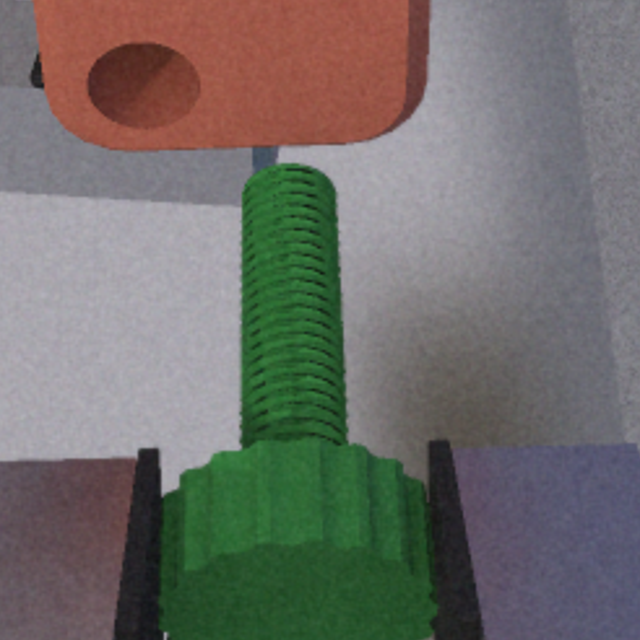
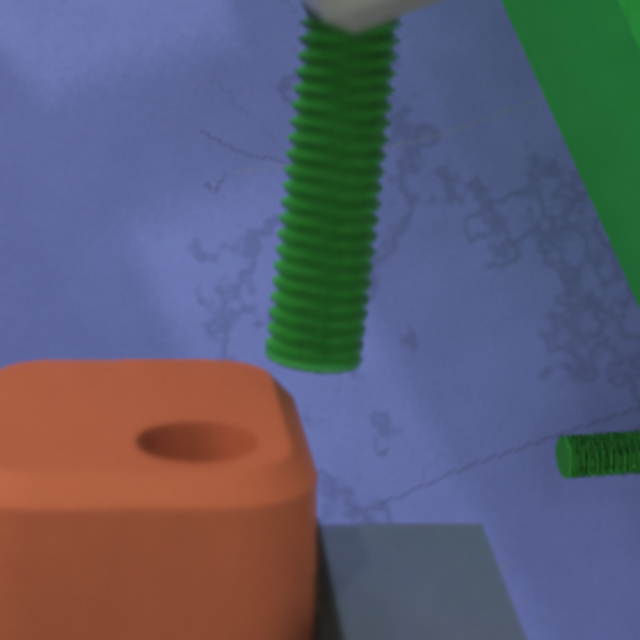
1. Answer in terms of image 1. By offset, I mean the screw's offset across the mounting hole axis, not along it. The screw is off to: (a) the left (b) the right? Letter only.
b

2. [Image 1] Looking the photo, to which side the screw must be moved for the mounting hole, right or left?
Left

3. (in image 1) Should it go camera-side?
Yes.

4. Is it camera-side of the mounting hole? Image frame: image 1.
No.

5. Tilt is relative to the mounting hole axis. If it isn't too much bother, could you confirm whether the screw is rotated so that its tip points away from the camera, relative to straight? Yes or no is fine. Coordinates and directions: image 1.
No
